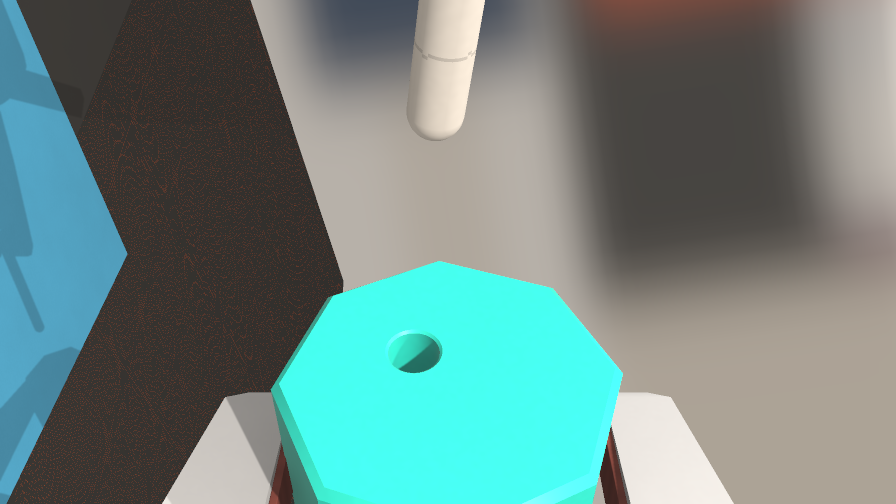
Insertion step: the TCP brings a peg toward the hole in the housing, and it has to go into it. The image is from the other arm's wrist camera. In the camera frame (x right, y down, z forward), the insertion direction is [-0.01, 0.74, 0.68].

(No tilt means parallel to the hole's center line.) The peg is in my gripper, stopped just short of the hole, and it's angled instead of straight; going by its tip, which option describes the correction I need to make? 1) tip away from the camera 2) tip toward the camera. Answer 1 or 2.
2
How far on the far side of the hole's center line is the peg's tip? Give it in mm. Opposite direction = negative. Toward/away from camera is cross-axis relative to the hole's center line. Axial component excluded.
0.3
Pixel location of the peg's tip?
[432, 134]
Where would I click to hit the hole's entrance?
[413, 350]
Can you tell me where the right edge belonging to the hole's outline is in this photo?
[439, 350]
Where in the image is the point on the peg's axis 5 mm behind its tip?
[440, 75]
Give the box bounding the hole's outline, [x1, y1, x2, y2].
[388, 331, 439, 371]
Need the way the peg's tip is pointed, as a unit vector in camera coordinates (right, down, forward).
[-0.13, 0.68, 0.72]
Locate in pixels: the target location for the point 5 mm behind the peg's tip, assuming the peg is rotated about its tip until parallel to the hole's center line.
[432, 71]
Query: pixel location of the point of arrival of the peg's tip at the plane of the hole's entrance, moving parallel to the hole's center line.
[432, 347]
